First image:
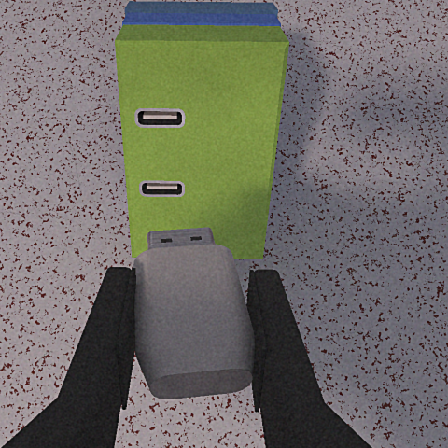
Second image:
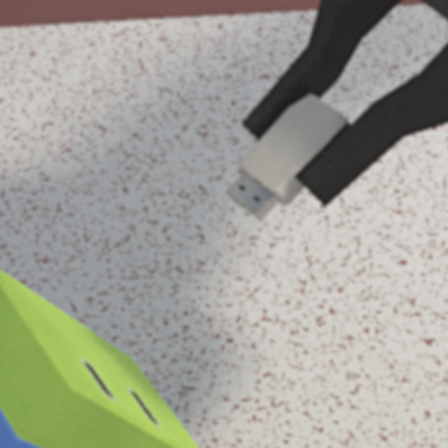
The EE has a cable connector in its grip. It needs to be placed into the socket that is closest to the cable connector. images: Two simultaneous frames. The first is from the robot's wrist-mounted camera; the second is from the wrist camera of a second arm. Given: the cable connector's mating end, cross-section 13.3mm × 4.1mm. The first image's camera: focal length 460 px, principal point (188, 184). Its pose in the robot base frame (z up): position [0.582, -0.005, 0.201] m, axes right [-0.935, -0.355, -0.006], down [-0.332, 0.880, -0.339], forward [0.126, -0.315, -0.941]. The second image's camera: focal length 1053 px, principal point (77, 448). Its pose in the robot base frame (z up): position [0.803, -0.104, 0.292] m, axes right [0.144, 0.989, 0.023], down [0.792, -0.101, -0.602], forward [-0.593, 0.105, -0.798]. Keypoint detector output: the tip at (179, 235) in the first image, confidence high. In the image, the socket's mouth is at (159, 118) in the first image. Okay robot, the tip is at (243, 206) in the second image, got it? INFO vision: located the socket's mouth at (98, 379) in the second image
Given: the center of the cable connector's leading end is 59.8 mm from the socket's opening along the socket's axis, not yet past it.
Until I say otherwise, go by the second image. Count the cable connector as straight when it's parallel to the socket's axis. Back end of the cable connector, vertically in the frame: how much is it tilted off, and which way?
5°, up
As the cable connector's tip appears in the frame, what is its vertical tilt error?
Tip tilted down
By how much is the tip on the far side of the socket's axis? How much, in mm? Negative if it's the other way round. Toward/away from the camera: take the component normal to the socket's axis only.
4.2
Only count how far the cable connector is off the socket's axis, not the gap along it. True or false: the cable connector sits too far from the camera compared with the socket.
True
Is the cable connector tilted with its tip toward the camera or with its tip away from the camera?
It's tilted 7° with its tip toward the camera.
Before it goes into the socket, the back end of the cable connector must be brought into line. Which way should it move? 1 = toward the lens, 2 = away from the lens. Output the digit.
1
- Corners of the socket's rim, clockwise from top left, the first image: (137, 110), (181, 111), (181, 125), (138, 124)
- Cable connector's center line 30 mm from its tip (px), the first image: (199, 366)
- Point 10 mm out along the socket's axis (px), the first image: (157, 132)
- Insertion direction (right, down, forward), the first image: [0.02, -0.54, 0.84]
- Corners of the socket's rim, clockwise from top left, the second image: (81, 359), (90, 365), (114, 399), (106, 394)
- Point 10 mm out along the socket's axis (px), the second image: (124, 355)
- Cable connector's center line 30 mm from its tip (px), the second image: (322, 119)
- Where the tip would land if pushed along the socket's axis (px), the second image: (82, 358)
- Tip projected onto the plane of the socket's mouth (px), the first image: (186, 116)
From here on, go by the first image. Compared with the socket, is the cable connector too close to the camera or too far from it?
Too close
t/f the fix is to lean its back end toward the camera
true
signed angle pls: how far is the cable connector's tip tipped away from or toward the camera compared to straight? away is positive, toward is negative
-2°
